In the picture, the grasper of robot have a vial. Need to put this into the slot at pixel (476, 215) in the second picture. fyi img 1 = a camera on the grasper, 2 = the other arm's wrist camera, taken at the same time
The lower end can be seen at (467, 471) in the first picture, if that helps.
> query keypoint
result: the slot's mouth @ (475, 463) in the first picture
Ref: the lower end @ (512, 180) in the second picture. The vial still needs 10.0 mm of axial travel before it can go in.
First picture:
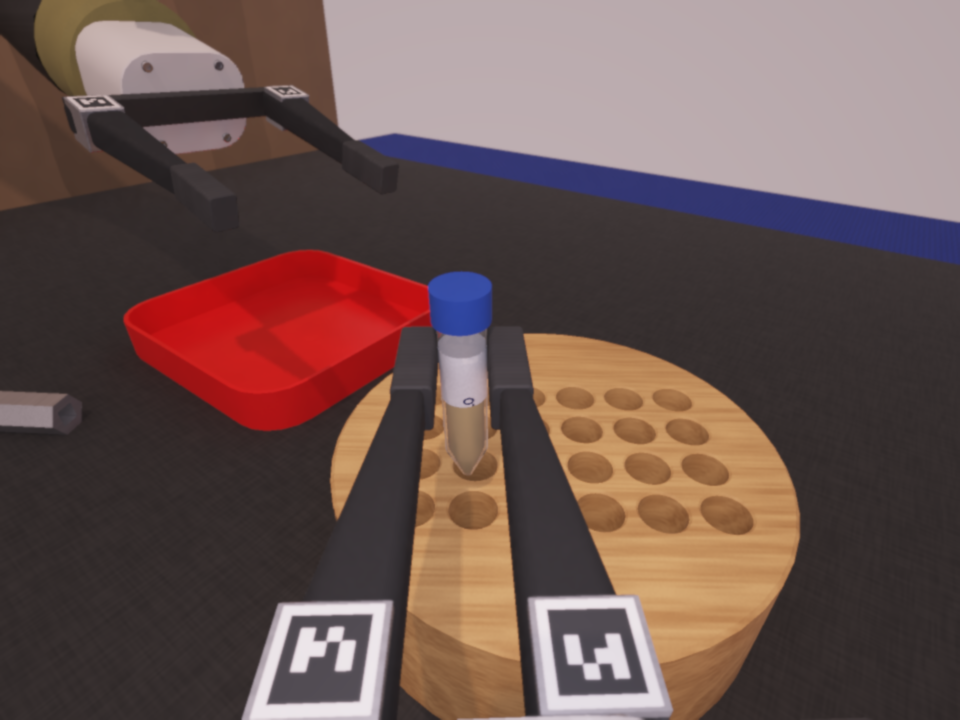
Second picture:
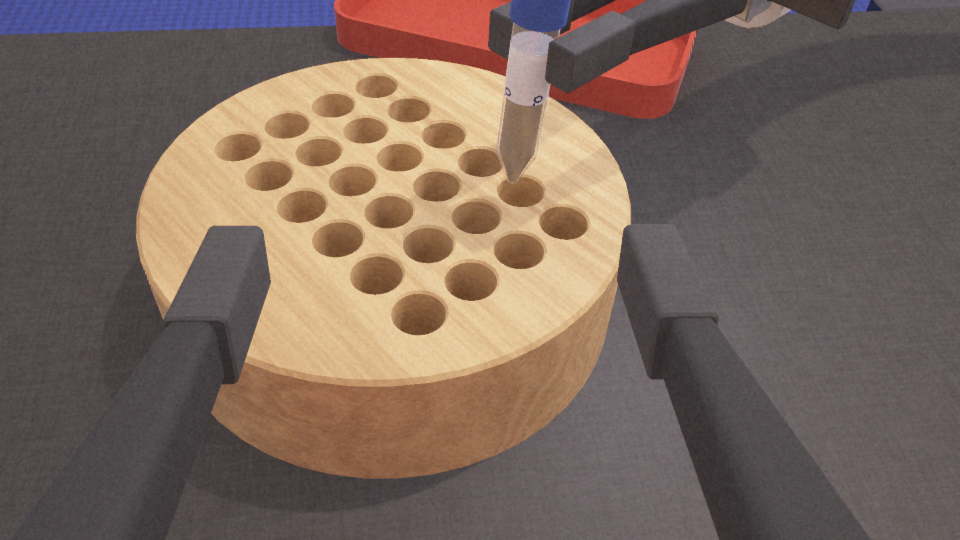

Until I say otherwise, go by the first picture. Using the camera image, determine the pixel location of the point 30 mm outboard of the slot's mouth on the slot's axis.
(475, 401)
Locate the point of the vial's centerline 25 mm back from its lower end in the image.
(465, 419)
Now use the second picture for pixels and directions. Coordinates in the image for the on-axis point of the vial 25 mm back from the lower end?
(521, 122)
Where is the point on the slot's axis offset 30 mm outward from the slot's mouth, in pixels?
(479, 149)
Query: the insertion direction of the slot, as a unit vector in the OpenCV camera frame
[-0.04, 0.69, 0.72]
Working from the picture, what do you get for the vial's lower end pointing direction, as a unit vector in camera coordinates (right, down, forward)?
[-0.10, 0.70, 0.70]
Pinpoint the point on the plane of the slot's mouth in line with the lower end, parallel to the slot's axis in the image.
(510, 201)
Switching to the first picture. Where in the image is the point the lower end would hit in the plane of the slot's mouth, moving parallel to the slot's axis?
(467, 491)
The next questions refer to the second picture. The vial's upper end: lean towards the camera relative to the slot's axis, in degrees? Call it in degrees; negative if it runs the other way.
-1
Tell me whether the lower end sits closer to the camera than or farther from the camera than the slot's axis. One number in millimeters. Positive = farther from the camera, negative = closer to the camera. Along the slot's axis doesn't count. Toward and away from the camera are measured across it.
8.9
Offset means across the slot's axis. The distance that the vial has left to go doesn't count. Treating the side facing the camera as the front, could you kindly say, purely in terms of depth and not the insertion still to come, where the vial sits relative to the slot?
Behind it
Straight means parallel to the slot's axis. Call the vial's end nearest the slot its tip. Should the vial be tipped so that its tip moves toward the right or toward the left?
Its tip should move toward the right.
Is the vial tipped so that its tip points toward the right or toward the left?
Its tip points toward the left.
